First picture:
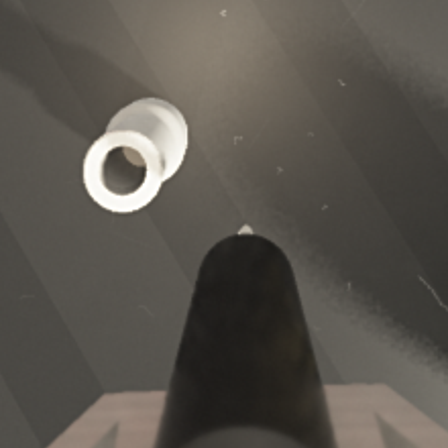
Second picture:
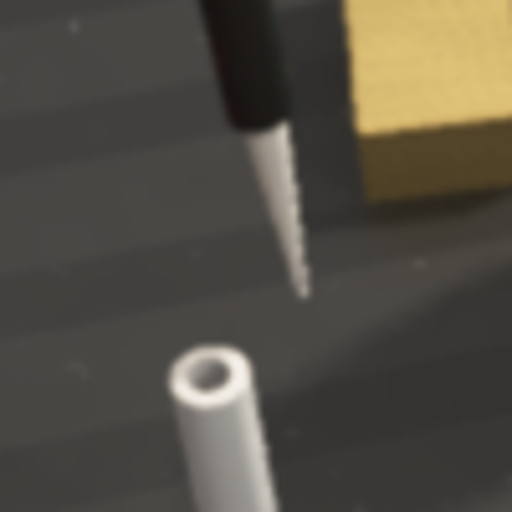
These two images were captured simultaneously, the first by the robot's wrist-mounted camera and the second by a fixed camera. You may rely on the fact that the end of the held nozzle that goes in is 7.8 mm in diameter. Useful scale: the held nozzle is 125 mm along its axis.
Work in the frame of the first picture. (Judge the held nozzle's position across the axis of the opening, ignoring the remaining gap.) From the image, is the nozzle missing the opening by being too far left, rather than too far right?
No
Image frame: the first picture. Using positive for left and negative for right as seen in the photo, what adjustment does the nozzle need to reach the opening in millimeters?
+22 mm
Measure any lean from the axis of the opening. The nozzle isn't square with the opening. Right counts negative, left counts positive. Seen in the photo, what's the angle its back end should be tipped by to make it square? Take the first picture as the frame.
-2°
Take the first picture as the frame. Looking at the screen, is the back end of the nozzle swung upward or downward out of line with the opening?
upward
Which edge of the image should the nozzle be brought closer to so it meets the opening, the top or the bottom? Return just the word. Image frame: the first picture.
top
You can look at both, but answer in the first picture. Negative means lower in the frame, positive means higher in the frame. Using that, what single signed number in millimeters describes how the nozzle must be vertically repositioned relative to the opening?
+10 mm
